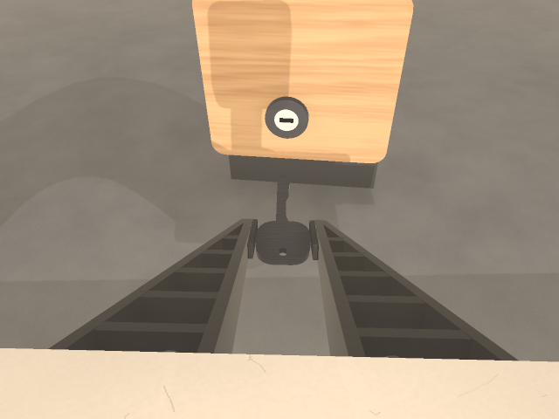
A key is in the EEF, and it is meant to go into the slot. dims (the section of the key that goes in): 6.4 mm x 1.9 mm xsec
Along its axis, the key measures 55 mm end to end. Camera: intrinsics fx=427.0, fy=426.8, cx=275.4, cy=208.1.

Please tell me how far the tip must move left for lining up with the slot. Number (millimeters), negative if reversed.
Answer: 4.3
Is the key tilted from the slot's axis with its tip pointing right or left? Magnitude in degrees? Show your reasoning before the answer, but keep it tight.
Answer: Tip at (284,175)
50 mm back along its center line: (282,253)
If it were straight, that would be at (270,253)
The difference has a component of 12.7 px right
At about 2.53 px/mm, that's 12.7 / 2.53 = 5.0 mm
Its rear end leans asin(5.0 / 50) = 6° that way, so its tip points left
Answer: Left, 6°
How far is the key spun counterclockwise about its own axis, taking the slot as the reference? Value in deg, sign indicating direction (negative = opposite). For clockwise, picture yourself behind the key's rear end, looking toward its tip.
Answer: -1
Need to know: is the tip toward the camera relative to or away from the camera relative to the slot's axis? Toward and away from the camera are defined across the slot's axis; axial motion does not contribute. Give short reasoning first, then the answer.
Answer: Tip at (284,175), slot at (286,120)
Gap along the axis ≈ 29.0 mm
Pushed straight in, it lands at (290,142)
Its miss has a component of 21.0 px away from the camera
Scale that way ≈ 1.65 px/mm
Offset = 21.0 / 1.65 = 12.7 mm
Answer: Away
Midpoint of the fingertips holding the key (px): (283,226)
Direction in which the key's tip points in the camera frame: [0.03, -0.67, 0.74]
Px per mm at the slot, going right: 2.0
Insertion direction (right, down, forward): [0.13, -0.67, 0.73]
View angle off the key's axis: 38°
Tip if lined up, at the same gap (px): (279,152)
